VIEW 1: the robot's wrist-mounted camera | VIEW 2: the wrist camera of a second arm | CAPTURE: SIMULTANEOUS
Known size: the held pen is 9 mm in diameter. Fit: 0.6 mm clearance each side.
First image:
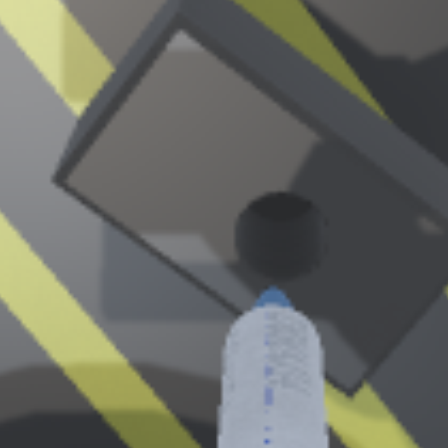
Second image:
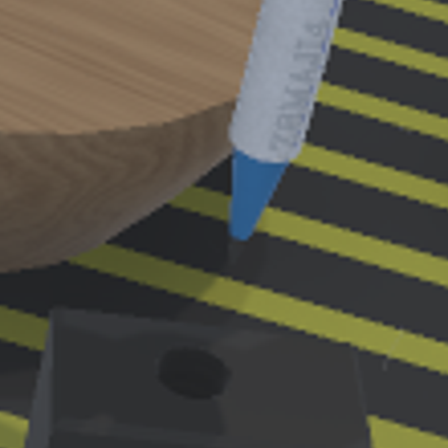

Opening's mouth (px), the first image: [281, 237]
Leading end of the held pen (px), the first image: [273, 285]
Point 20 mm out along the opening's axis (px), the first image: [282, 293]
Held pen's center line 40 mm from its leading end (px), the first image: [273, 437]
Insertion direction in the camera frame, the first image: [0.00, -0.36, 0.93]
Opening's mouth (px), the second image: [193, 371]
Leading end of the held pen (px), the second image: [231, 262]
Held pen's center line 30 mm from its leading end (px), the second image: [284, 68]
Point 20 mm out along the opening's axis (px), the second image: [225, 257]
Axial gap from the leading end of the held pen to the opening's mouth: 19.2 mm
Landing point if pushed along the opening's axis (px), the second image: [201, 371]
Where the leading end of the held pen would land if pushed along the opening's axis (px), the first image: [273, 232]

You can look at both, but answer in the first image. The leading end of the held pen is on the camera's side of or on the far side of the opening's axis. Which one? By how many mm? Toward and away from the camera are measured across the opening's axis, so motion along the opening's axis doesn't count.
Camera's side, 0.5 mm

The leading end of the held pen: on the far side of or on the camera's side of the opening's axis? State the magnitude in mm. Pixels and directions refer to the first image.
Camera's side, 0.5 mm

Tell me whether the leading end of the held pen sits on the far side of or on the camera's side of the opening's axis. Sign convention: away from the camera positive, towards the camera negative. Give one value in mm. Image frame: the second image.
0.4

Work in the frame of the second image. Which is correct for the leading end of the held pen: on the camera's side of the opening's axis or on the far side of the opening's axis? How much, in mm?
Far side, 0.4 mm
